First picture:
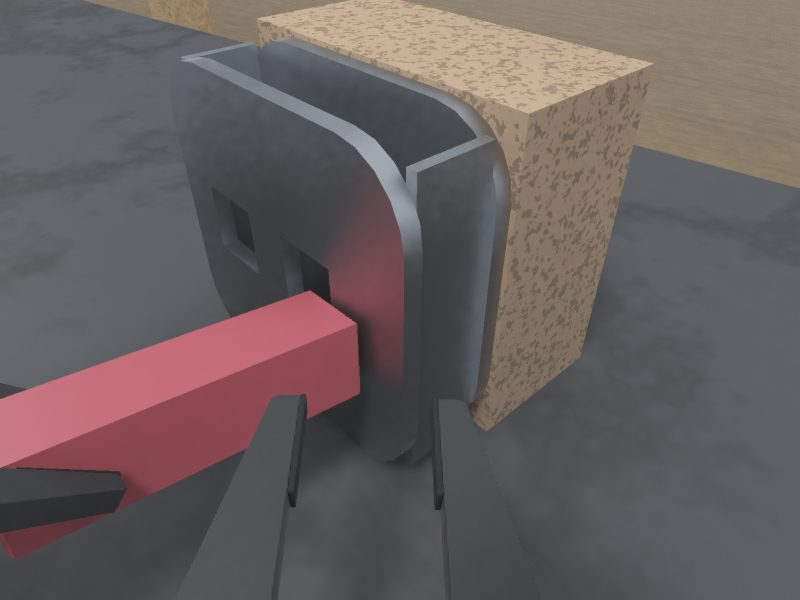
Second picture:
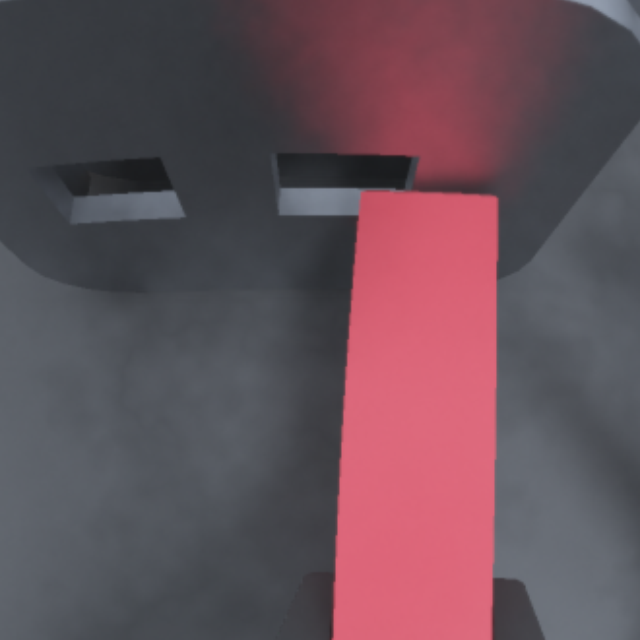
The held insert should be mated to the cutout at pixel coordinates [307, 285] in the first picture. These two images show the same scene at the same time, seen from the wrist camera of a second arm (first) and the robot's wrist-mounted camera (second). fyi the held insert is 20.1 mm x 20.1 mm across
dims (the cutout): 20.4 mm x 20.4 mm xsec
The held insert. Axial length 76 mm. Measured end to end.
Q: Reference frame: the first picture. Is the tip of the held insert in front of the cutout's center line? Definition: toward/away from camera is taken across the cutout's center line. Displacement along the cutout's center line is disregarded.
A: Yes
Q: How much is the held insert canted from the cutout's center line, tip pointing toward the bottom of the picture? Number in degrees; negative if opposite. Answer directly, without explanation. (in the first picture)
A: 6
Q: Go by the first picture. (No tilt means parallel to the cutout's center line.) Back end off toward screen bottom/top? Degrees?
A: Toward screen top, 6°
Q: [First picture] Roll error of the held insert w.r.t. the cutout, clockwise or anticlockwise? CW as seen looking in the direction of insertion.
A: Anticlockwise
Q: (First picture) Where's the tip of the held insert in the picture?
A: [337, 340]
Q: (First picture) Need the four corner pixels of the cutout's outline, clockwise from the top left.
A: [279, 235], [328, 269], [334, 335], [289, 298]
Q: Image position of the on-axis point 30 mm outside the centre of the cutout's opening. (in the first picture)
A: [198, 338]
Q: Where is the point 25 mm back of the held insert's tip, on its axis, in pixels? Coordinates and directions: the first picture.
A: [244, 378]
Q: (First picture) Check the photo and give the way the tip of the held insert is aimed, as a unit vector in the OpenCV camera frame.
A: [0.78, -0.31, 0.54]
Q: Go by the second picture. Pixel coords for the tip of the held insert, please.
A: [427, 221]
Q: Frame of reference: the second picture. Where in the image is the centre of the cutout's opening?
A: [343, 187]
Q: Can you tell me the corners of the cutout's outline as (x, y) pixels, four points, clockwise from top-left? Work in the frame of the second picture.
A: [270, 153], [420, 156], [404, 216], [278, 215]
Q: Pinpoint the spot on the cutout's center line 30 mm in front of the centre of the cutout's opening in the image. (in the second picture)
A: [340, 383]
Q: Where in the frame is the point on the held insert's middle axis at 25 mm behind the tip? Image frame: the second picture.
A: [421, 368]
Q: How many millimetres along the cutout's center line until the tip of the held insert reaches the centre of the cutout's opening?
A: 2 mm
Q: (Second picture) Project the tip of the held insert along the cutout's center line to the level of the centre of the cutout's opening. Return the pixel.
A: [427, 213]
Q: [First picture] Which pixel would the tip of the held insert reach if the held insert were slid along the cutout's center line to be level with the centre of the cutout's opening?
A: [342, 337]
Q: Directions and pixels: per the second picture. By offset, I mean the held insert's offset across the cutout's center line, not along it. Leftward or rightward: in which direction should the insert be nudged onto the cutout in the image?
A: Leftward
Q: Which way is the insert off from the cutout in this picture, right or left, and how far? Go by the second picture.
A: Right, 13 mm
